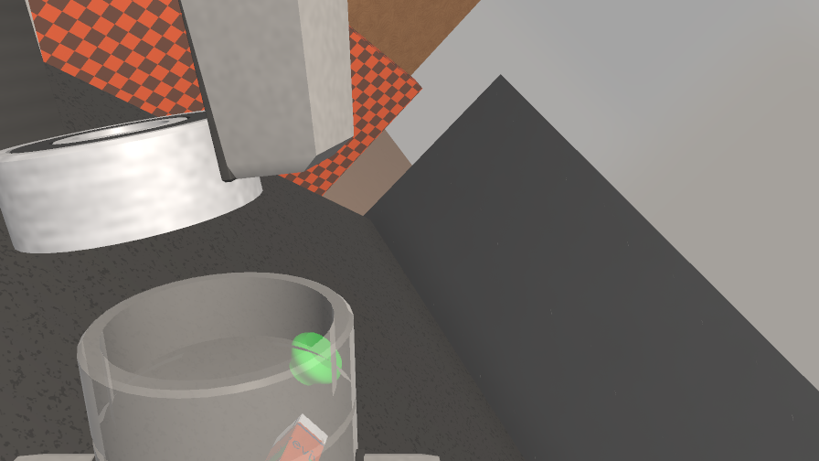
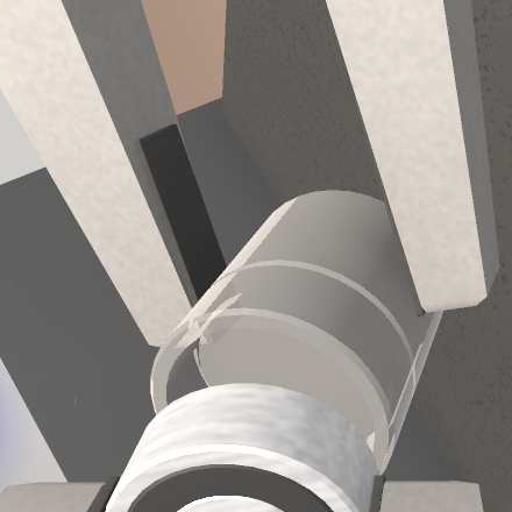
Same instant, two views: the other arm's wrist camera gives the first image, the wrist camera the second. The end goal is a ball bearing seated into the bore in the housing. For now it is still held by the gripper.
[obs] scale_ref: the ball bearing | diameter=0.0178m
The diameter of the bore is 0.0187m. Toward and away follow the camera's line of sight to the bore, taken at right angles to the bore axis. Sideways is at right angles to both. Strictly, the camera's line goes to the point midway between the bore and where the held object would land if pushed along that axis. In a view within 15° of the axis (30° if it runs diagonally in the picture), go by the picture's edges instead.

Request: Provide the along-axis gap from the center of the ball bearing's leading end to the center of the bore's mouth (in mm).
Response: 10.1

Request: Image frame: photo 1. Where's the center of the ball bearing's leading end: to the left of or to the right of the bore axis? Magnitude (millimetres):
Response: 4.7 mm left

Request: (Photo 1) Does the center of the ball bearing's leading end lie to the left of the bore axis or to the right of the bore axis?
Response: left

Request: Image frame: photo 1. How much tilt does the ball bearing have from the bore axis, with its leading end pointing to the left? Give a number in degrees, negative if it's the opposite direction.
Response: -8

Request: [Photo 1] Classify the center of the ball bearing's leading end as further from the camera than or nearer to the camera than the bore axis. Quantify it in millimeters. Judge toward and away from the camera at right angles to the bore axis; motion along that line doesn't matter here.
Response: 0.5 mm nearer

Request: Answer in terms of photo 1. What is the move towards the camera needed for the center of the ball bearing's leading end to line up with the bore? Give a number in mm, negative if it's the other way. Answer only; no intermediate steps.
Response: -0.5

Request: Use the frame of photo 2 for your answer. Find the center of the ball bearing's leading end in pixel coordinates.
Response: (258, 480)

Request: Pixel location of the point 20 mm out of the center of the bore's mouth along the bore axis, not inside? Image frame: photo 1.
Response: (196, 76)

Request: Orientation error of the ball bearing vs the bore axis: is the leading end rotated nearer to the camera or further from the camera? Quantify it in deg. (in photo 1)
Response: 6° nearer

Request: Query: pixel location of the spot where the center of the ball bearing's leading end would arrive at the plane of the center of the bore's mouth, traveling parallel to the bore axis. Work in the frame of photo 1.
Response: (161, 332)

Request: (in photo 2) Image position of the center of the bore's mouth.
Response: (269, 418)

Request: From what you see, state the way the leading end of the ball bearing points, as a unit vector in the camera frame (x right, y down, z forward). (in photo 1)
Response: [0.16, 0.95, 0.28]

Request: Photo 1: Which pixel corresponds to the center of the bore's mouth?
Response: (221, 320)

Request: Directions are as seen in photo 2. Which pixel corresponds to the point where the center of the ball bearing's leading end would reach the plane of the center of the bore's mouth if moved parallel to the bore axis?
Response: (305, 393)

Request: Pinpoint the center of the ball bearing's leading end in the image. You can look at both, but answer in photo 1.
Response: (145, 212)

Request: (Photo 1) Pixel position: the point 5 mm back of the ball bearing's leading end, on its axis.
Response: (126, 147)
